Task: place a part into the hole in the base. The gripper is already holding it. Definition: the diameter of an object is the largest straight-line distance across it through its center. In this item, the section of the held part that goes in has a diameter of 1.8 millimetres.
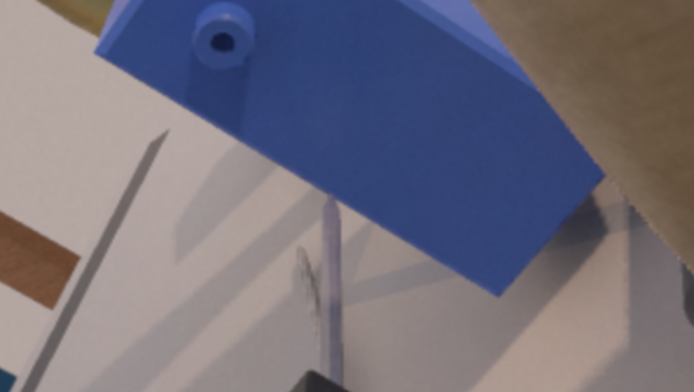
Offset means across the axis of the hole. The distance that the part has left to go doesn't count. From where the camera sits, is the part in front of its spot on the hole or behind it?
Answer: behind

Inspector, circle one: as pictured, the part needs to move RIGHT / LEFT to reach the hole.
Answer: Left

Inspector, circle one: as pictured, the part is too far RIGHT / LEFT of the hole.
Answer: Right

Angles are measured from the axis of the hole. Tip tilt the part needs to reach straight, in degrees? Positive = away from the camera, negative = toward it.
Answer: +5.8°

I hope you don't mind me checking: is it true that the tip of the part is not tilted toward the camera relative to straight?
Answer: No
